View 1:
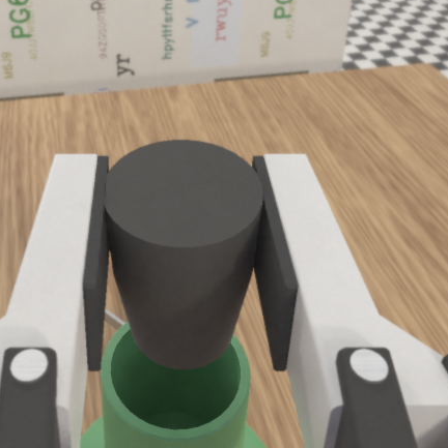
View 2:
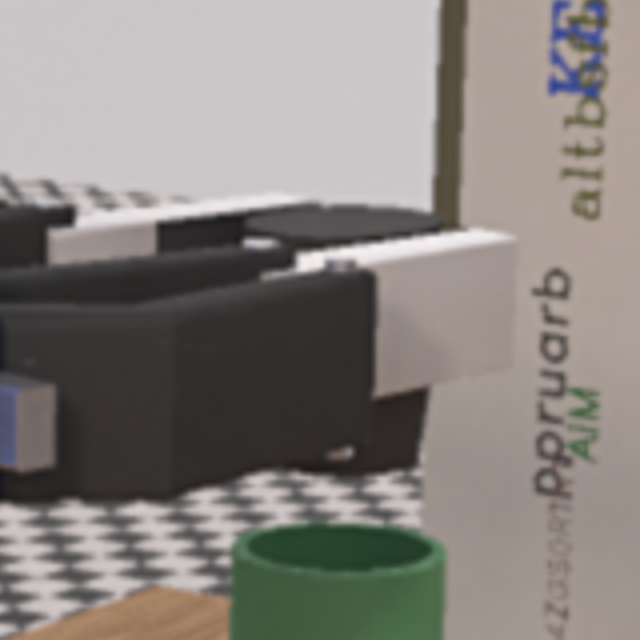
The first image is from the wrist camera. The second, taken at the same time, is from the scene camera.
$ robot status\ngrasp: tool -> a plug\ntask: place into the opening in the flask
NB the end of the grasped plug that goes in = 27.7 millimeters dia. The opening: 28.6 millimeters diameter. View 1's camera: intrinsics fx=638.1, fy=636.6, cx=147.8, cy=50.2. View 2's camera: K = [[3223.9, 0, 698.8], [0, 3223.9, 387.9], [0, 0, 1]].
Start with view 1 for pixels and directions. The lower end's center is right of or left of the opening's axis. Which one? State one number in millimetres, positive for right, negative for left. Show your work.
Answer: Lower end at (182,322), opening at (175,366)
Gap along the axis ≈ 13.7 mm
Pushed straight in, it lands at (180,366)
Its miss has a component of 5.2 px right
Scale that way ≈ 4.54 px/mm
Offset = 5.2 / 4.54 = 1.1 mm
=> 1.1
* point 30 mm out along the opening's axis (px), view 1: (178,265)
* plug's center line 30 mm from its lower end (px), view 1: (182,216)
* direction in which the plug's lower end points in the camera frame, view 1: [0.03, 0.88, 0.48]
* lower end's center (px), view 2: (348,461)
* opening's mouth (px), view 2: (339,547)
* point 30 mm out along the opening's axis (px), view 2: (345,354)
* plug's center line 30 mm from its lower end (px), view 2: (345,266)
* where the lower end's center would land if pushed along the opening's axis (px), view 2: (345,548)

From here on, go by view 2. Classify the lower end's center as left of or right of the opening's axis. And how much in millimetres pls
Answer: right, 0.9 mm

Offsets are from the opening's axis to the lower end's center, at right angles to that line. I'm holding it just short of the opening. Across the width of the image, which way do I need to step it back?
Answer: To the left.

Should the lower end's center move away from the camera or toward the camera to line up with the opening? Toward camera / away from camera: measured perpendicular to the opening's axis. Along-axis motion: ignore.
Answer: away

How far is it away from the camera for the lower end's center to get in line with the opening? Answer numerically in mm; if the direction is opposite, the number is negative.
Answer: 0.7
